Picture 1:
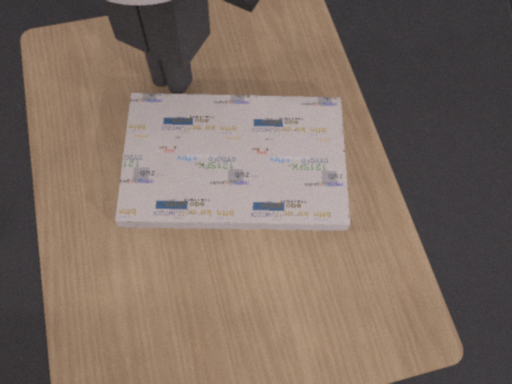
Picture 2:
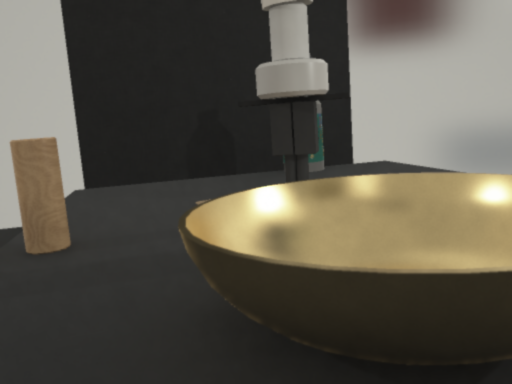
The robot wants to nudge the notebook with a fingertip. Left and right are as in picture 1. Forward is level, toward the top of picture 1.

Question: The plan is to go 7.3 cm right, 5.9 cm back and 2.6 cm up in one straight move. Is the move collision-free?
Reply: No.
